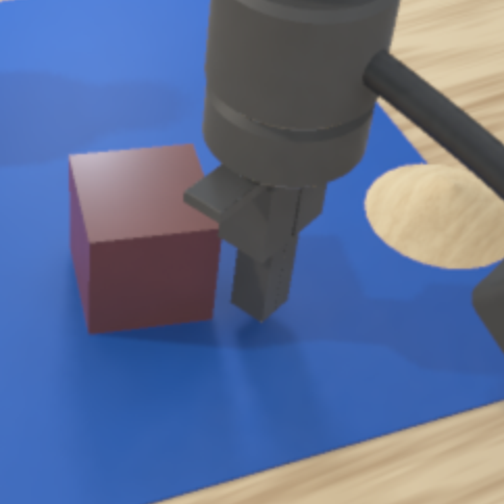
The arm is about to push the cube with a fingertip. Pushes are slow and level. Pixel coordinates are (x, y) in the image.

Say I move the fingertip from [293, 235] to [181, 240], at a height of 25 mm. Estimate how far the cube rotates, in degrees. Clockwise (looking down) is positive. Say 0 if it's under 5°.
0
